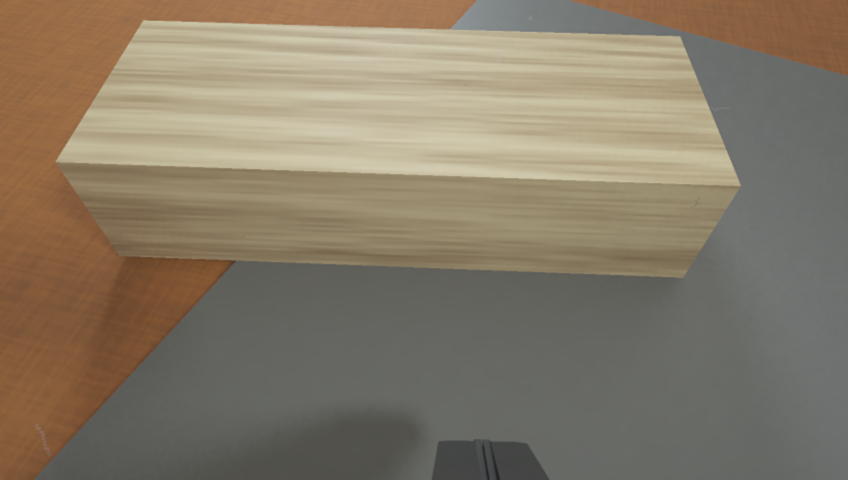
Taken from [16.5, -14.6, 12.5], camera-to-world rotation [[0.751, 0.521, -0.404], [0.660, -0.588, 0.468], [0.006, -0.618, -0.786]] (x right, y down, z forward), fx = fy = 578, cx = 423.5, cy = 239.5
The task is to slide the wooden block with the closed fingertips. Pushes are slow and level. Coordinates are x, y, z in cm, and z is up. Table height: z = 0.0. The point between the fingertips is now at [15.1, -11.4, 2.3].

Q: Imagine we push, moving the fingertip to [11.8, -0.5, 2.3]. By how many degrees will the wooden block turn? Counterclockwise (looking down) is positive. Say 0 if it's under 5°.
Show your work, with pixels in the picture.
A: The push goes from [481, 451] to [624, 85].
In the picture, it goes mostly up.
The center of mass is at [403, 144]. Projected to the push's height, it's at [403, 127].
The push's line passes right of the center of mass.
Pushing up, right of the center of mass, turns it counterclockwise.
Answer: 30
